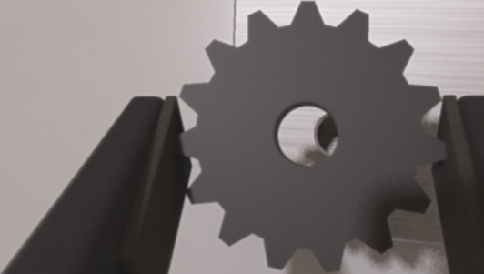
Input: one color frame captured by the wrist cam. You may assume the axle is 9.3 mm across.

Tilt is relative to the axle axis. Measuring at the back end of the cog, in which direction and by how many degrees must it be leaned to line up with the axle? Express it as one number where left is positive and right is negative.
+7°
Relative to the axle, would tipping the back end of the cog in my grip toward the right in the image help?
No
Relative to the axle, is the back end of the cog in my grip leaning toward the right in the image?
Yes
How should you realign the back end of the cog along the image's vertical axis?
Tilt it down
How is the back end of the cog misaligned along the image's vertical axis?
Tilted up
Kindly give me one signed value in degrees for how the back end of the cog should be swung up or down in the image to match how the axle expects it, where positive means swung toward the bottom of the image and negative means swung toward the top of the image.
+8°
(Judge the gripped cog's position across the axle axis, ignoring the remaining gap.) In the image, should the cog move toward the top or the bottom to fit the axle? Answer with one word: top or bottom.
bottom
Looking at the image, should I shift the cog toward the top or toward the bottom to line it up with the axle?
Shift it toward the bottom of the image.
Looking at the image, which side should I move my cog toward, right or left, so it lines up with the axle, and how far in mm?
Right, 2.7 mm
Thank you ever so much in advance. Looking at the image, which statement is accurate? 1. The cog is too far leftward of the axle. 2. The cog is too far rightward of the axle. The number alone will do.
1
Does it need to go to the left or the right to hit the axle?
right
